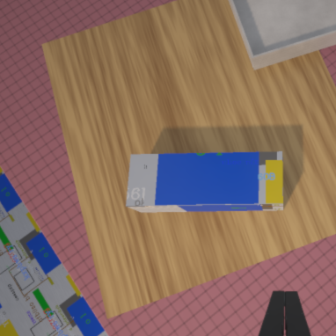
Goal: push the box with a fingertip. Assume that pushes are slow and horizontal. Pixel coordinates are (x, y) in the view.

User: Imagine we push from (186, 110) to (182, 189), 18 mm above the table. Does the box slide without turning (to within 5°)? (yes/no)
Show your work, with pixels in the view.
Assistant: In the view, it goes mostly down.
The center of mass is at (209, 183).
The push's line passes left of the center of mass.
Pushing down, left of the center of mass, turns it counterclockwise.
Answer: no
